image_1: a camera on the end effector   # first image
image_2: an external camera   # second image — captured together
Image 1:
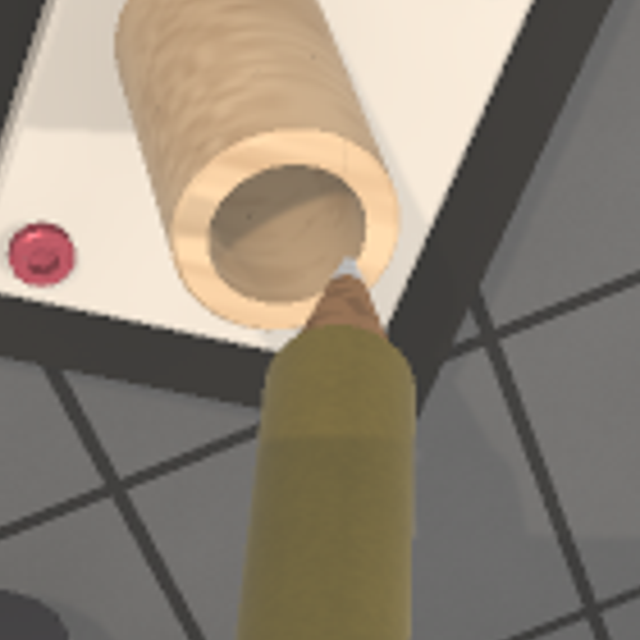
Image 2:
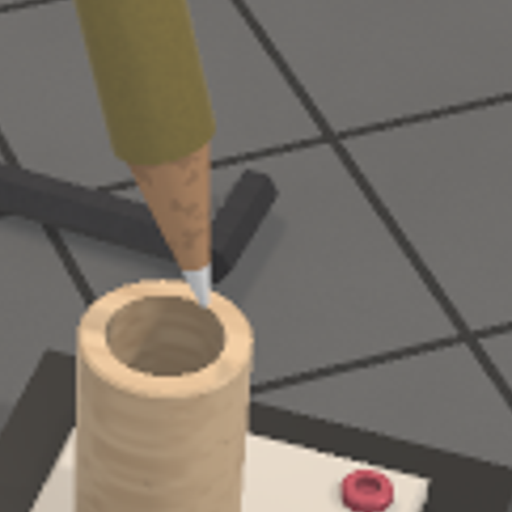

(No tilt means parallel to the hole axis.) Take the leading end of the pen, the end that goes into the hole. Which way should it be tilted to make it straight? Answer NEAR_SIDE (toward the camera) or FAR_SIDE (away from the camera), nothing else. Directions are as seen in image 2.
FAR_SIDE
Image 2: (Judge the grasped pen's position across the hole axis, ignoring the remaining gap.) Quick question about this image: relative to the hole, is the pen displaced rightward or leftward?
It's displaced rightward.
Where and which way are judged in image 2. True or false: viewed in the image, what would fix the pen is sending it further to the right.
False
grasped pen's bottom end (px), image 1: (349, 263)
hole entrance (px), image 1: (287, 235)
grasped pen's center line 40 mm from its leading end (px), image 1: (329, 542)
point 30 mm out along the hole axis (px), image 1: (371, 476)
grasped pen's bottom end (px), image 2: (205, 303)
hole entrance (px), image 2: (165, 335)
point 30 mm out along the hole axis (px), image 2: (176, 103)
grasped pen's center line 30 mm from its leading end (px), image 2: (142, 50)
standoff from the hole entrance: 4.4 mm
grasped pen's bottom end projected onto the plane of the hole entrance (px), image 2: (203, 336)
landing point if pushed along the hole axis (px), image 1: (337, 231)
